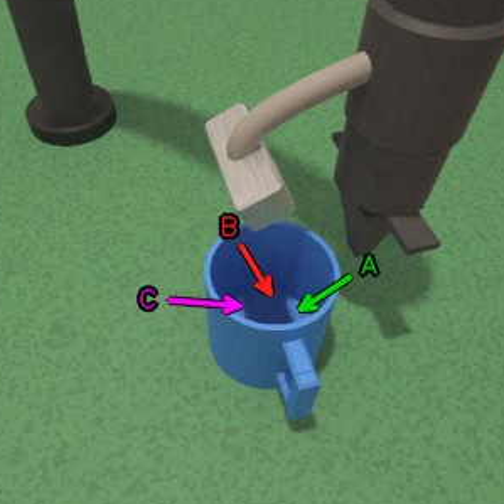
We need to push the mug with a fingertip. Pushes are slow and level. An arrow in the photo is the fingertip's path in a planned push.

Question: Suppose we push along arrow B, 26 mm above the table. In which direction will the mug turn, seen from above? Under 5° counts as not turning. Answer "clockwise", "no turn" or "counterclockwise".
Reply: clockwise
